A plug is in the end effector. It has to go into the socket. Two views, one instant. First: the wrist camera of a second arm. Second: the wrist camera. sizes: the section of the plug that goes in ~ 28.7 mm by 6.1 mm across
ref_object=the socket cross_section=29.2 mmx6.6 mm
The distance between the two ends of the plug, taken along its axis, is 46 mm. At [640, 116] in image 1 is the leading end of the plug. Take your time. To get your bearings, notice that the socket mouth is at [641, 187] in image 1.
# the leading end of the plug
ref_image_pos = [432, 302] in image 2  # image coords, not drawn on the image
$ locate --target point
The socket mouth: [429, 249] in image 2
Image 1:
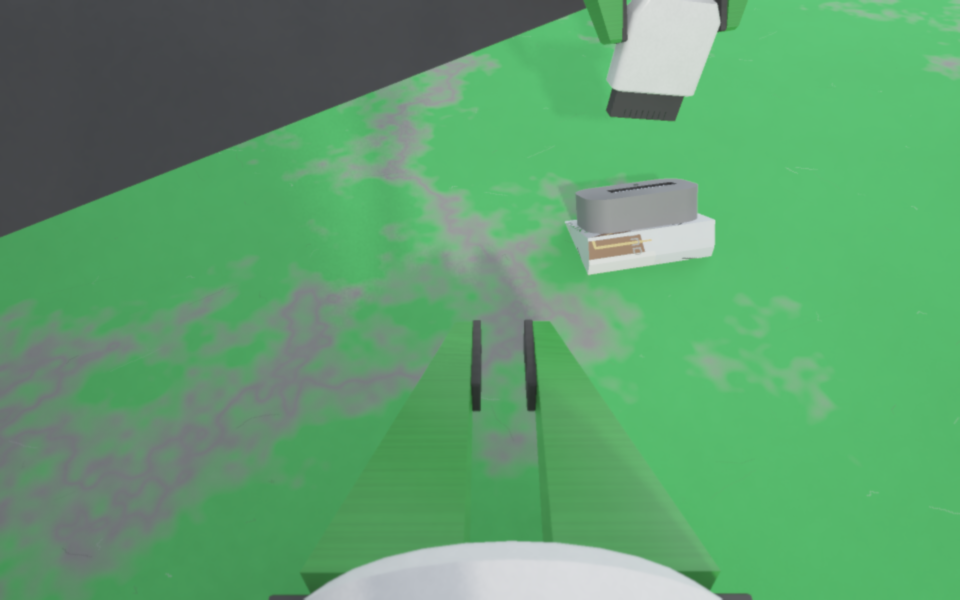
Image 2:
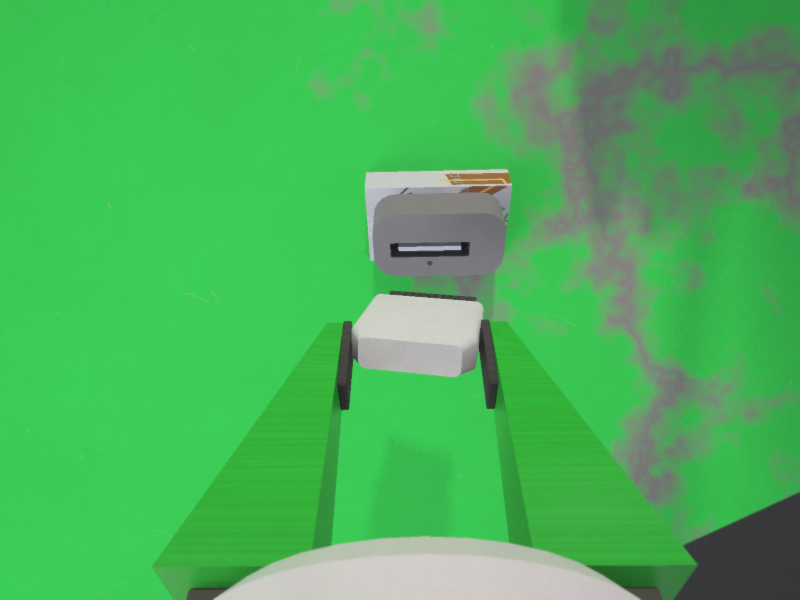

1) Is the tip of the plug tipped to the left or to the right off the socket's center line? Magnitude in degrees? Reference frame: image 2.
9° right
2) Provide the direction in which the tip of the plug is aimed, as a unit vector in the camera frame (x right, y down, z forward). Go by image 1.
[-0.14, 0.74, 0.65]
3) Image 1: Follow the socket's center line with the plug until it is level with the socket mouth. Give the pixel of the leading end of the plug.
[641, 187]
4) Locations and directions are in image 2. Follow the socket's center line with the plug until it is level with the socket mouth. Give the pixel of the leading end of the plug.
[429, 249]
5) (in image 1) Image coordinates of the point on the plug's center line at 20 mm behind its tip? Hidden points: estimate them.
[656, 67]
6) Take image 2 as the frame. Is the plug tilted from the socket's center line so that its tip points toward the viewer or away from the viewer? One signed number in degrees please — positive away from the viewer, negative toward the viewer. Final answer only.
24
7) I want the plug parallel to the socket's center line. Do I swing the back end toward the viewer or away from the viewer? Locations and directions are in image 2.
away
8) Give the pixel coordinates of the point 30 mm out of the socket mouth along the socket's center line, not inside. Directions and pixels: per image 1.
[640, 113]
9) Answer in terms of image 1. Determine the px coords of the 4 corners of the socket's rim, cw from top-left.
[605, 190], [670, 181], [677, 183], [611, 192]
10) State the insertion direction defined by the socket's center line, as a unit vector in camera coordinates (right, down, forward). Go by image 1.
[0.10, 0.93, 0.34]
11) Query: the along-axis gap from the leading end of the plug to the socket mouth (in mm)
28.9
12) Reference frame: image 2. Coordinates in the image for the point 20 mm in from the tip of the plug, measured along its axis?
[423, 323]
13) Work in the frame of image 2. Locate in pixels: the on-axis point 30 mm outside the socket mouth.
[432, 304]
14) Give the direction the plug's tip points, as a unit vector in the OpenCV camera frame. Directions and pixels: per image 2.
[0.19, -0.31, 0.93]
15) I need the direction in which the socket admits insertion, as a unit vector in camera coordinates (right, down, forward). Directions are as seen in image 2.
[0.00, -0.67, 0.75]
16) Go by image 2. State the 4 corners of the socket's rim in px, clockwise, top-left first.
[389, 243], [470, 241], [469, 256], [390, 257]
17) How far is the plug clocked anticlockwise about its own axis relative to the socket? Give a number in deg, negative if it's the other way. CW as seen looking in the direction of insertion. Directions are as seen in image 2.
-1
